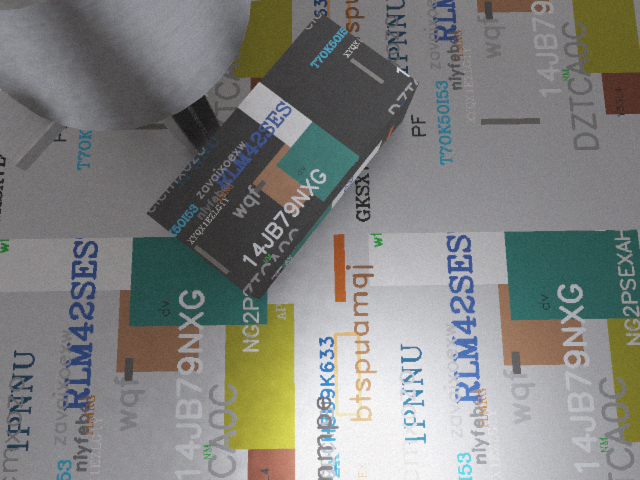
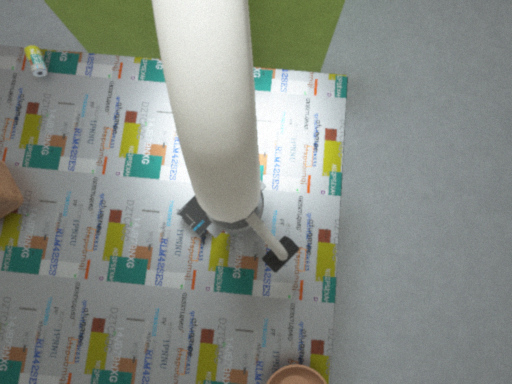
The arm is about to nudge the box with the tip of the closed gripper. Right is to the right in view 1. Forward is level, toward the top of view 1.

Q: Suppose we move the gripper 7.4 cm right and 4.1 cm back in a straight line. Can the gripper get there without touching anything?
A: No
